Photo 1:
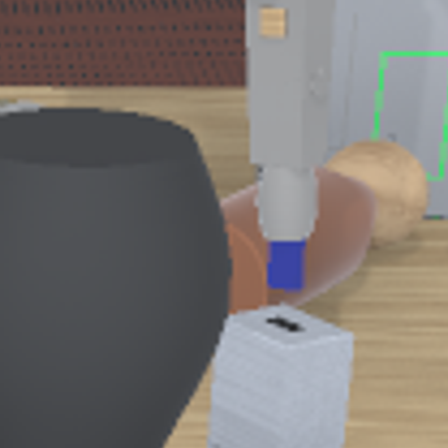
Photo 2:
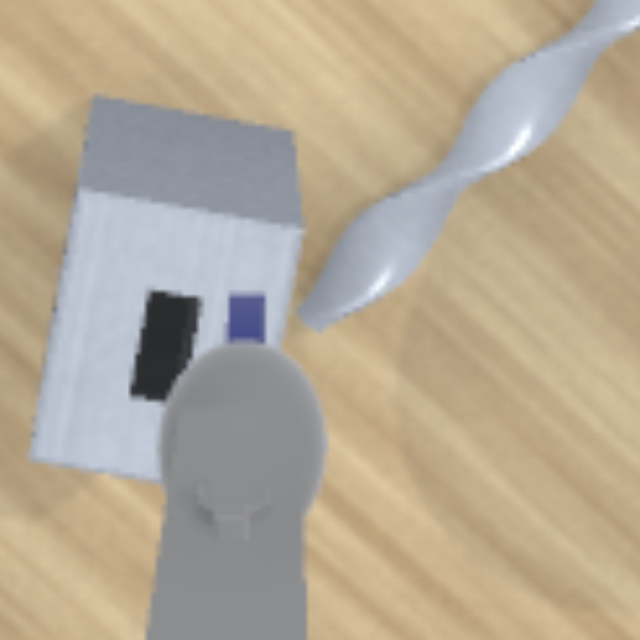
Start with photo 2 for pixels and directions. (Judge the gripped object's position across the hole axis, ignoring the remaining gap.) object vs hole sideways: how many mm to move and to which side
4.4 mm, left
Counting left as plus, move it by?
4.4 mm
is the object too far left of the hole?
no
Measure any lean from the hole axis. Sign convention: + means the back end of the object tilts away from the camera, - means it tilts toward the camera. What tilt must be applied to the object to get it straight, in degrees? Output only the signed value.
-7
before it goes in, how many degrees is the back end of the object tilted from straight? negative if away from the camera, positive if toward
-7°
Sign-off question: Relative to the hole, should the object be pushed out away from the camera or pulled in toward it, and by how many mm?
Out away from the camera, 2.9 mm
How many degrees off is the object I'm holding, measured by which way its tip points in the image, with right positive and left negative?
2°
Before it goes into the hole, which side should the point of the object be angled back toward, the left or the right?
It should be angled back toward the left.
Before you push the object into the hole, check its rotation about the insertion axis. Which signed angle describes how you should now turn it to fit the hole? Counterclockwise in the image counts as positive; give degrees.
-11°
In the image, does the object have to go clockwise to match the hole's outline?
Yes.
